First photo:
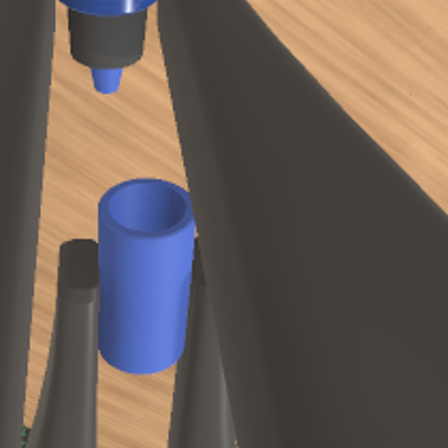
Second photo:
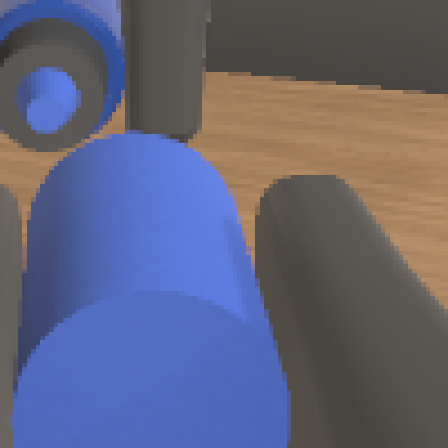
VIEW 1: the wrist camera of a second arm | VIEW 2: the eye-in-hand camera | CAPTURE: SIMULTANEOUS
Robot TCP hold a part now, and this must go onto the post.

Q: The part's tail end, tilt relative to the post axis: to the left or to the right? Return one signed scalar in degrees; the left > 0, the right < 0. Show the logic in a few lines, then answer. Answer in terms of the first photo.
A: Leading end at [147, 206]
30 mm back along its center line: [141, 329]
If it were straight, that would be at [140, 330]
The difference has a component of 0.9 px to the right
At about 5.56 px/mm, that's 0.9 / 5.56 = 0.2 mm
Its tail end leans asin(0.2 / 30) = 0° that way
So: 0
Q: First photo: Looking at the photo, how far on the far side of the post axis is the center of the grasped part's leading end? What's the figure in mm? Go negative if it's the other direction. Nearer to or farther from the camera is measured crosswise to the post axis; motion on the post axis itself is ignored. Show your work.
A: The first photo: leading end at [147, 206], post at [106, 87]
The second photo: leading end at [133, 234], post at [46, 114]
Let g be the gap along the axis, d the offset away from the first photo's camera, and s the offset to the right in the first photo
s ≈ 6.7 mm
In the first photo it looks 19.4 mm out along the axis: 0.85 g - 0.52 d + 0.02 s = 19.4
In the second photo it looks 8.3 mm out along the axis: 0.25 g + 0.96 d - 0.16 s = 8.3
Solving: g = 24.7 mm, d = 3.3 mm
So: 3.3
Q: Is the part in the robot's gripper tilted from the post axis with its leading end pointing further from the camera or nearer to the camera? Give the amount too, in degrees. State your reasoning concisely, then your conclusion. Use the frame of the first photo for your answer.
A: Leading end at [147, 206]
30 mm back along its center line: [141, 329]
If it were straight, that would be at [140, 330]
The difference has a component of 0.9 px further from the camera
At about 3.91 px/mm, that's 0.9 / 3.91 = 0.2 mm
Its tail end leans asin(0.2 / 30) = 0° that way
So: 0°
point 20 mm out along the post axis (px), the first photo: [104, 196]
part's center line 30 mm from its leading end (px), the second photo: [149, 395]
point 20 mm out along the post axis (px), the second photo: [40, 178]
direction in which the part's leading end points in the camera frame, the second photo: [-0.01, -0.21, 0.98]
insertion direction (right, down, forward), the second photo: [0.00, -0.21, 0.98]
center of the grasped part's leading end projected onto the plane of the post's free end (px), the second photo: [126, 147]
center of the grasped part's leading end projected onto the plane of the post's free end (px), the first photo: [153, 76]
